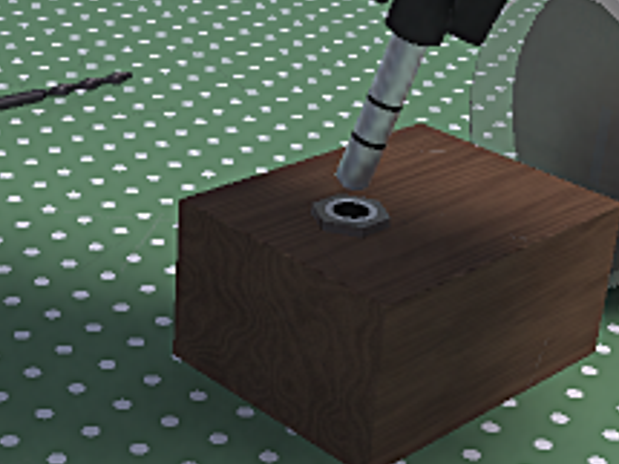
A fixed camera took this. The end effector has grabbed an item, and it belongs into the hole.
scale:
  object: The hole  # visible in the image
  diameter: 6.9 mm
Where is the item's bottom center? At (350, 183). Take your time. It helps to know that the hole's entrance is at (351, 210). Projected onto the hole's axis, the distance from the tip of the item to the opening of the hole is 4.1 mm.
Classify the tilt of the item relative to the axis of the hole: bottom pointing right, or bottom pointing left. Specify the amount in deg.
15° left

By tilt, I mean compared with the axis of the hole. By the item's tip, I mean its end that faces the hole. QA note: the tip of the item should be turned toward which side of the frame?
Right

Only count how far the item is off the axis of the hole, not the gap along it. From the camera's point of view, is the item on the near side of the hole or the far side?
The far side.
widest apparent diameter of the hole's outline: 39 px
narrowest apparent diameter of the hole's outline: 16 px
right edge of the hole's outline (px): (370, 212)
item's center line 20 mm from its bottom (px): (391, 84)
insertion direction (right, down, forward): [-0.07, 0.90, 0.42]
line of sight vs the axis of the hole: 66°
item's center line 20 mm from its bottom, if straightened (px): (361, 76)
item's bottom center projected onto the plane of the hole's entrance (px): (348, 205)
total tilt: 16°
